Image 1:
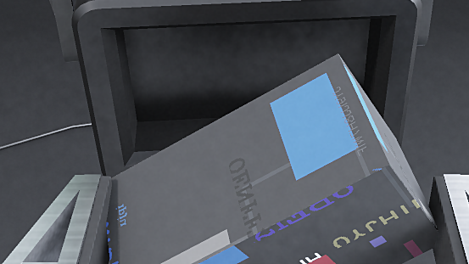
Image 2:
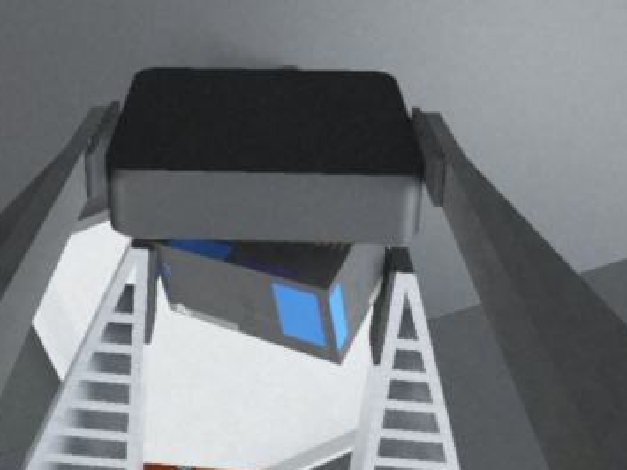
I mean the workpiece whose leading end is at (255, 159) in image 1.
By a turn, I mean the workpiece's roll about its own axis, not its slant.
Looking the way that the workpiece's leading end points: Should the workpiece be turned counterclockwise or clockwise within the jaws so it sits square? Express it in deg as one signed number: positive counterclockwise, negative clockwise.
-27
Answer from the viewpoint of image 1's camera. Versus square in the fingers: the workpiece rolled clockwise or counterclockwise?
counterclockwise
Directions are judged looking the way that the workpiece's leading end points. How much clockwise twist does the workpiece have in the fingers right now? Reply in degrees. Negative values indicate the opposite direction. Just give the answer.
-27
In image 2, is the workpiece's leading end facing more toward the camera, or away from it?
toward
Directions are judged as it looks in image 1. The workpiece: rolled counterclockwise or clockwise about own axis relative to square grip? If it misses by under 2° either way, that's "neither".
counterclockwise
